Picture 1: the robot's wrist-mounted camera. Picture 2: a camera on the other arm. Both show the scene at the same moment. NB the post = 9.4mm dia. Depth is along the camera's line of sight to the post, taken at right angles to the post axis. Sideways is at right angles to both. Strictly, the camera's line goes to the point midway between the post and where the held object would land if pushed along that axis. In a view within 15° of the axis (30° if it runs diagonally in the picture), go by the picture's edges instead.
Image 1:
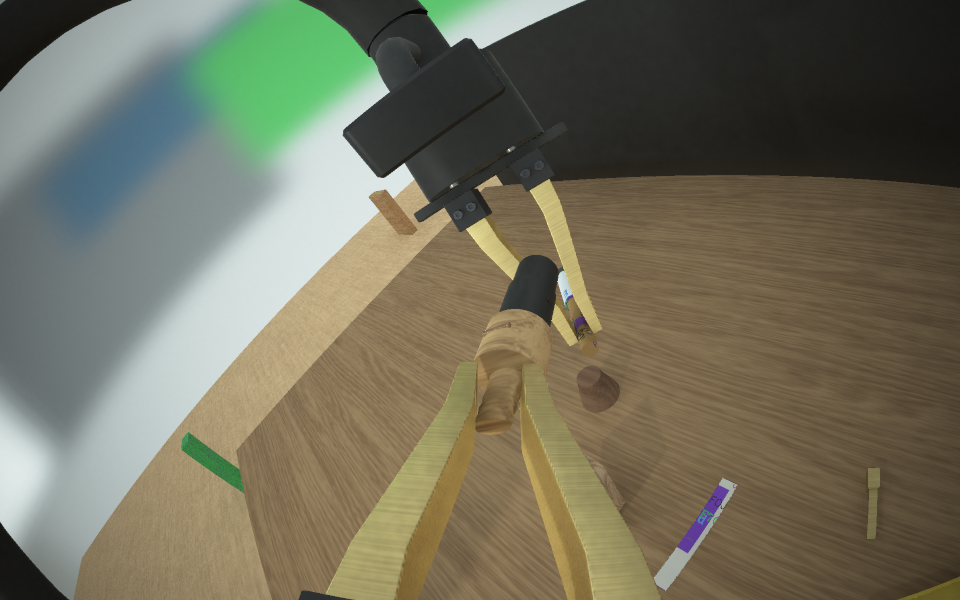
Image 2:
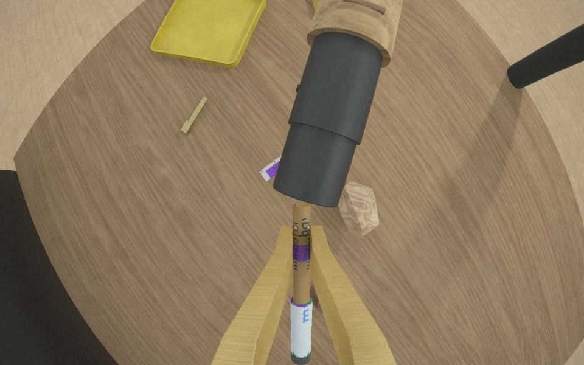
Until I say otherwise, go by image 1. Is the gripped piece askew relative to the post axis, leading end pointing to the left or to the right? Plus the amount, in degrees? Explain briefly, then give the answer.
Leading end at (538, 272)
50 mm back along its center line: (516, 348)
If it were straight, that would be at (549, 325)
The difference has a component of 39.6 px to the left
At about 2.87 px/mm, that's 39.6 / 2.87 = 13.8 mm
Its rear end leans asin(13.8 / 50) = 16° that way, so its leading end points to the right
Answer: 16° right
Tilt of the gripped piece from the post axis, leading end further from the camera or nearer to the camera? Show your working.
Leading end at (538, 272)
50 mm back along its center line: (516, 348)
If it were straight, that would be at (549, 325)
The difference has a component of 16.1 px further from the camera
At about 2.52 px/mm, that's 16.1 / 2.52 = 6.4 mm
Its rear end leans asin(6.4 / 50) = 7° that way, so its leading end points nearer to the camera
Answer: nearer
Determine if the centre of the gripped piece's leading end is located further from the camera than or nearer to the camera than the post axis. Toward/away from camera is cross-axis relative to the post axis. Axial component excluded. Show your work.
Image 1: leading end at (538, 272), post at (590, 349)
Image 2: leading end at (304, 196), post at (301, 204)
Let g be the gap along the axis, d the offset away from image 1's camera, and s the offset to the right in image 1
s ≈ -13.7 mm
In image 1 it looks -39.5 mm out along the axis: 0.54 g + 0.84 d + 0.04 s = -39.5
In image 2 it looks 2.3 mm out along the axis: 0.97 g + 0.25 d + 0.05 s = 2.3
Solving: g = 18.0 mm, d = -58.0 mm
Answer: nearer
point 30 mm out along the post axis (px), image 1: (601, 381)
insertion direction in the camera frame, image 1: [0.05, -0.41, 0.91]
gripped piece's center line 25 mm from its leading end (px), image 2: (331, 108)
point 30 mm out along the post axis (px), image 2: (301, 145)
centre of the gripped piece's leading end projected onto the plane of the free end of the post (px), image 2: (304, 256)
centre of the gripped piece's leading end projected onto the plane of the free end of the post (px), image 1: (535, 259)
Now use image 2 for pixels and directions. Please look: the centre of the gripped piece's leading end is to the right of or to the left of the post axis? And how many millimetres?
1.2 mm right
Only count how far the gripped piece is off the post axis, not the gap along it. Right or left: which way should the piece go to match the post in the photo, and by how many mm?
Left, 1.2 mm
